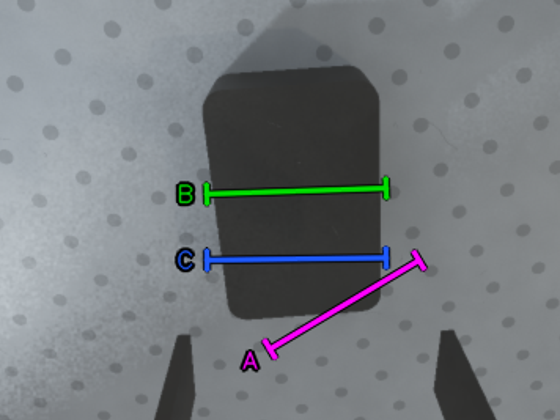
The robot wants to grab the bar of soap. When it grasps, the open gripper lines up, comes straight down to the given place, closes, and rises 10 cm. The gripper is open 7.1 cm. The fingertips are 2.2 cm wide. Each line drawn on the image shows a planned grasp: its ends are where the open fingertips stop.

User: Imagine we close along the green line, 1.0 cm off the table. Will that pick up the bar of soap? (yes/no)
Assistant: yes
